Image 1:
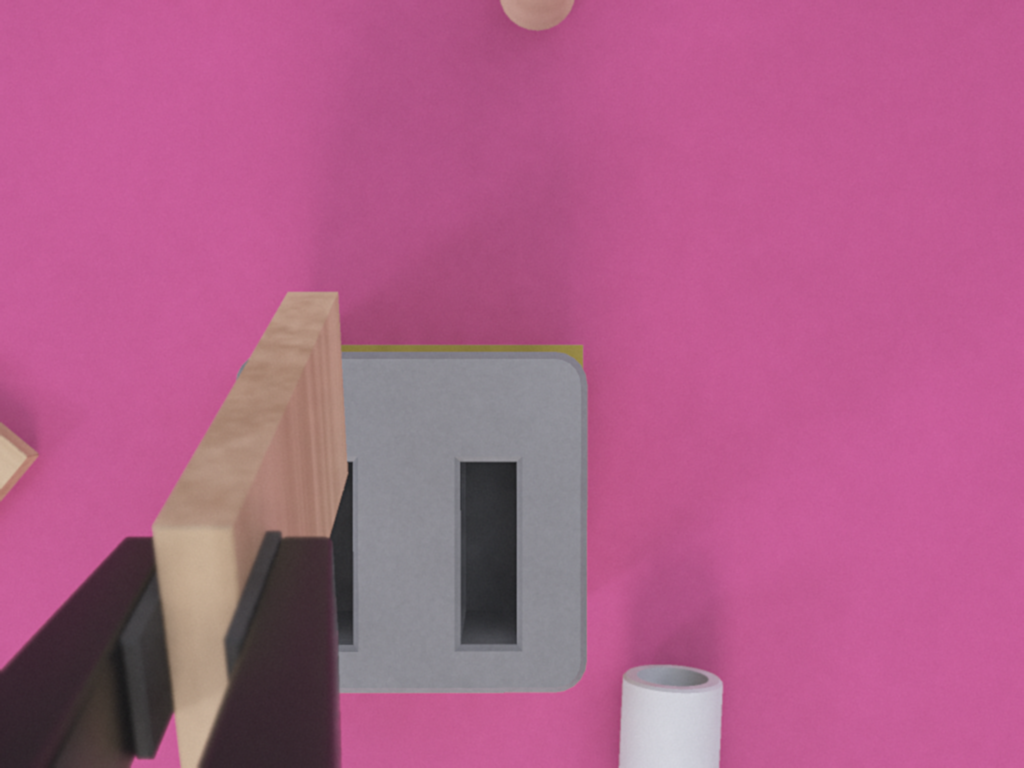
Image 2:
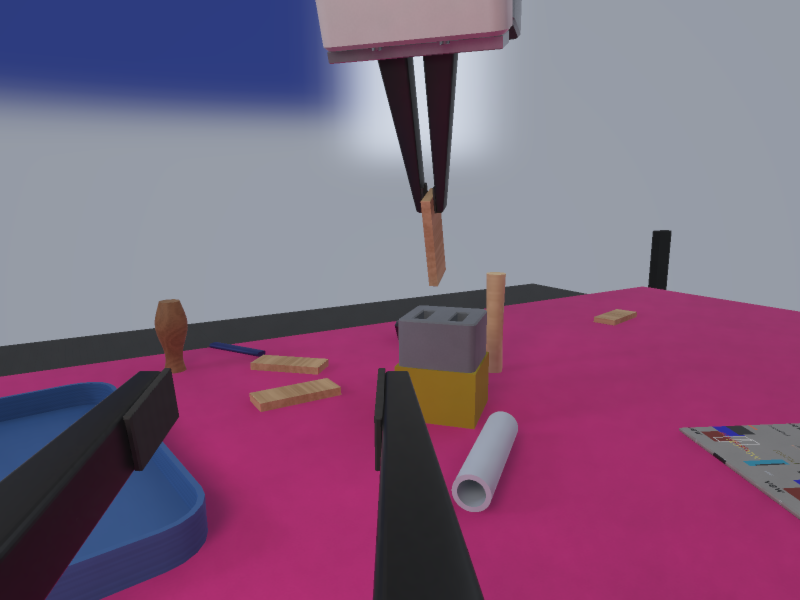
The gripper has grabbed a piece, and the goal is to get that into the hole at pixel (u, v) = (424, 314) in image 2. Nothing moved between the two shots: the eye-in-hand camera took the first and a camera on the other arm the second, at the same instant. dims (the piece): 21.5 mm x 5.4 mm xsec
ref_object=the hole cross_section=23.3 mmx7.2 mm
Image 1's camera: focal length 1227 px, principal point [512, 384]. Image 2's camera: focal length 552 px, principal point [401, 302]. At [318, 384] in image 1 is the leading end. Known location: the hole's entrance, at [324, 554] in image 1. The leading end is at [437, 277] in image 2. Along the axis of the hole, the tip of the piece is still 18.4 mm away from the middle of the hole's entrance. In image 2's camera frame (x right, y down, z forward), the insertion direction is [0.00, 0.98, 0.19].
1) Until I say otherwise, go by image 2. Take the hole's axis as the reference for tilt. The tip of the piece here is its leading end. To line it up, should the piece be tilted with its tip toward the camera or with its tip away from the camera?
Tilt it 19° with its tip toward the camera.
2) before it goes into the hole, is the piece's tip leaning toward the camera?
no
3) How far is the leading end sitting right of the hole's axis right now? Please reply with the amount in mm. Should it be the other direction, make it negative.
+8
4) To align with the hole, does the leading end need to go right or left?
left
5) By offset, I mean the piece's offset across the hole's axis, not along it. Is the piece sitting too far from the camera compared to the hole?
Yes
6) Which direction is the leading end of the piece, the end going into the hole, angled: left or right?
right
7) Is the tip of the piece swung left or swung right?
It's swung right.
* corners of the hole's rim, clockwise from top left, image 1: [295, 462], [352, 462], [352, 646], [295, 646]
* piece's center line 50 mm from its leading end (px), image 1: [218, 634]
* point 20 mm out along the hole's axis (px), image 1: [296, 583]
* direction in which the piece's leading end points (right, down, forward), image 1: [0.00, -0.36, 0.93]
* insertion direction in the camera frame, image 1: [0.00, -0.02, 1.00]
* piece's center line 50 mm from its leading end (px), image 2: [430, 200]
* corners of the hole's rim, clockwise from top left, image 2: [412, 318], [423, 309], [435, 310], [425, 318]
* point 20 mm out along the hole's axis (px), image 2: [424, 280]
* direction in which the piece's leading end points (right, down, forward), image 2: [0.11, 0.86, 0.50]
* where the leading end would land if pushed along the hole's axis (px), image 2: [437, 307]
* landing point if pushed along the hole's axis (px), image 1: [341, 381]
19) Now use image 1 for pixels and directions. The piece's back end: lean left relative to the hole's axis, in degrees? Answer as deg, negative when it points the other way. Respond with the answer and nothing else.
0
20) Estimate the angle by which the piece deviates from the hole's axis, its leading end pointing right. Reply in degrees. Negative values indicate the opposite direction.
0
